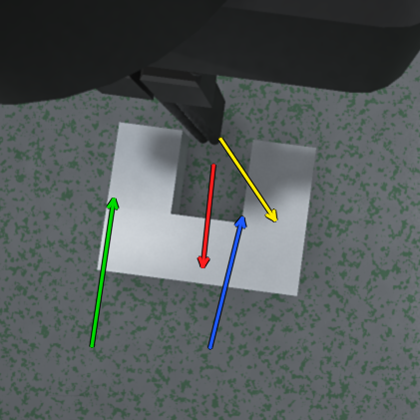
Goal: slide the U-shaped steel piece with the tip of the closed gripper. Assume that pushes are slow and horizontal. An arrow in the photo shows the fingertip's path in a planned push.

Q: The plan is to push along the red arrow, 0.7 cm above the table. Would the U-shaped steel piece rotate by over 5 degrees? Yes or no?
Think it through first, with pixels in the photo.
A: The push goes from (213, 165) to (202, 266).
In the photo, it goes mostly down.
The center of mass is at (209, 217).
The push's line passes through the center of mass.
Pushing down, through the center of mass, slides it with almost no turn.
Answer: No
